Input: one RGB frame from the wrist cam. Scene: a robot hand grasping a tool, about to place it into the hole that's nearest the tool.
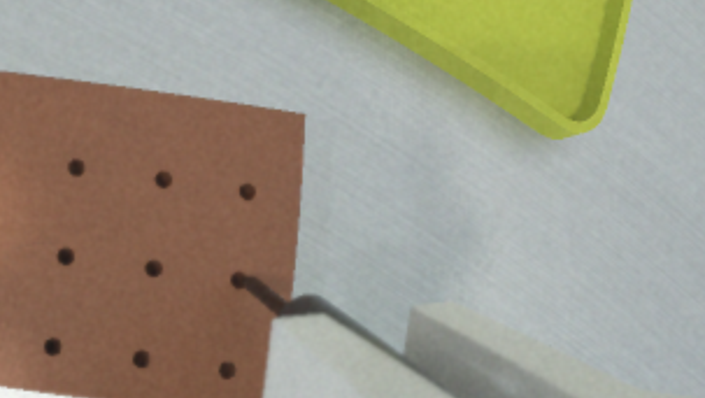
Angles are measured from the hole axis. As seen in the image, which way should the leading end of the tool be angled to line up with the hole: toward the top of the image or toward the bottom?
bottom
